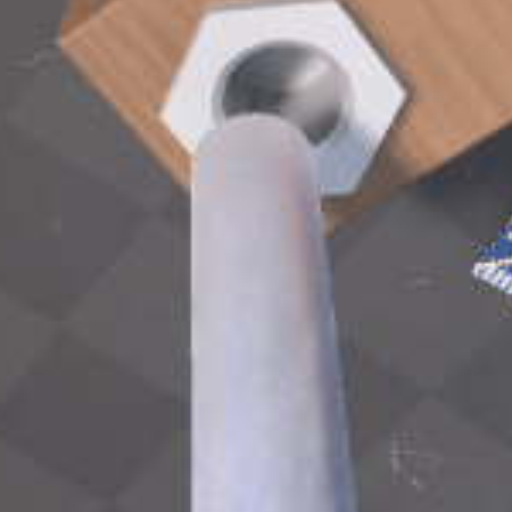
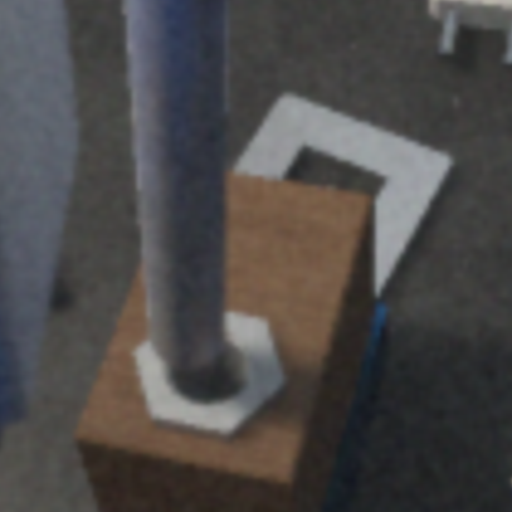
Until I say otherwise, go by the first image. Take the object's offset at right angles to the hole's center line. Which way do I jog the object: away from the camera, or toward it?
toward
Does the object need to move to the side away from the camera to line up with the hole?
No
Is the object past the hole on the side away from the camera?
Yes
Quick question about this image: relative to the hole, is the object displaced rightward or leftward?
It's displaced leftward.
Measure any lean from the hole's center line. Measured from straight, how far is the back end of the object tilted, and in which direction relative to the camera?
6°, away from the camera
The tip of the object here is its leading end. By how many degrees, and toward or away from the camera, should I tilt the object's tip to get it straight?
6 degrees, away from the camera.
